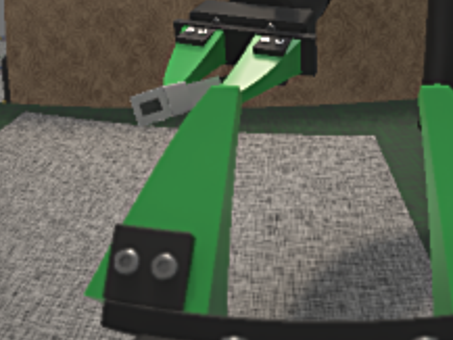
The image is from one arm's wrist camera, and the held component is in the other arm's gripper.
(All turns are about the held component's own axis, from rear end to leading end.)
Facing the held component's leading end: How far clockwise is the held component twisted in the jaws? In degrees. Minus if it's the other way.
-26

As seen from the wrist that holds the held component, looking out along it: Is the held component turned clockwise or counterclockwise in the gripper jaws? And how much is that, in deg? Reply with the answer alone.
clockwise, 26°

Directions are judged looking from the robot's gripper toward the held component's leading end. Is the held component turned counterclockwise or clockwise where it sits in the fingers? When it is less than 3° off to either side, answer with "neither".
clockwise

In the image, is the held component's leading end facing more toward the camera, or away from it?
toward
